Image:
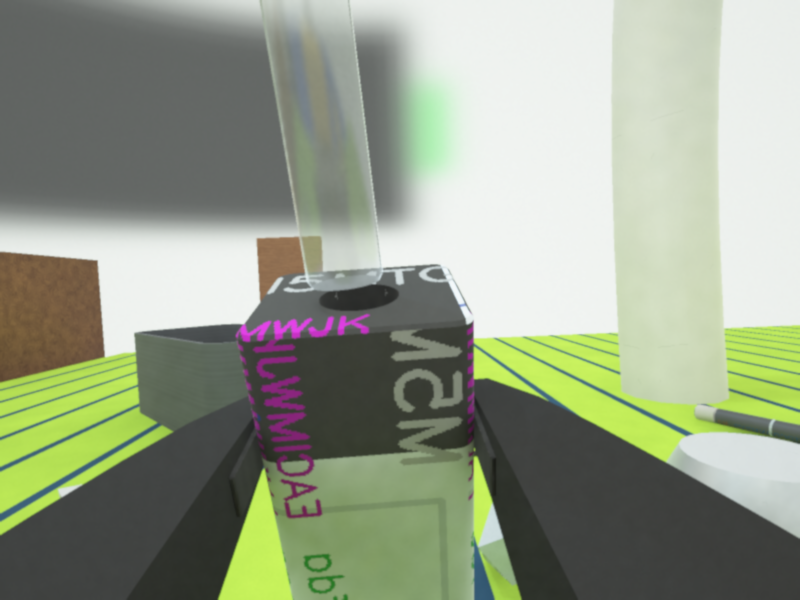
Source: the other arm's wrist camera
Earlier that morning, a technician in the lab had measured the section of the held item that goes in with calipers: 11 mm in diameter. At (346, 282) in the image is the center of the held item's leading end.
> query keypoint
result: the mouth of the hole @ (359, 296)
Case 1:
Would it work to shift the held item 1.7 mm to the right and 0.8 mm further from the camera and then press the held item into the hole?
Not yet. Tilt the held item's tail end 6 degrees nearer to the camera, pivoting on its tip. Then make that move, and slide it straight in.

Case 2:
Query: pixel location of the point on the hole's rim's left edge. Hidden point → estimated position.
(318, 300)

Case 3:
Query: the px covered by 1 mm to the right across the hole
6.7

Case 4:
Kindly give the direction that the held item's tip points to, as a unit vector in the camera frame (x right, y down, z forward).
[0.11, 0.96, 0.27]

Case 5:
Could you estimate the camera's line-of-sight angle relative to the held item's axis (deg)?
79

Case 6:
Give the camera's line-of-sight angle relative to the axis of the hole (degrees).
71

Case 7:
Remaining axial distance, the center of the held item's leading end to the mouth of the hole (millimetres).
2.6 mm

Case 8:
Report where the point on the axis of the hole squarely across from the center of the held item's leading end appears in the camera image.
(357, 279)

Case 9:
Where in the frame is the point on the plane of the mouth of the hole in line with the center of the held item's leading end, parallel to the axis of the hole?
(348, 299)
